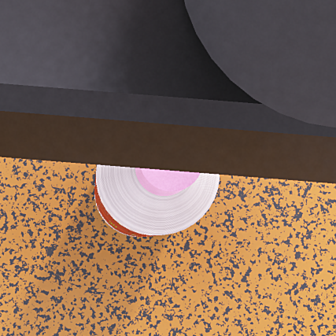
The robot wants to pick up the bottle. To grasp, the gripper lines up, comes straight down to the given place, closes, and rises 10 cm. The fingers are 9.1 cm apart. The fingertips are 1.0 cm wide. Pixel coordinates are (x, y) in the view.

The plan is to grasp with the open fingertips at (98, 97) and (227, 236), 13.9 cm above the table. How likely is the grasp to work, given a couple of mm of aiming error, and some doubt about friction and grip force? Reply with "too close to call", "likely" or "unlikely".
likely
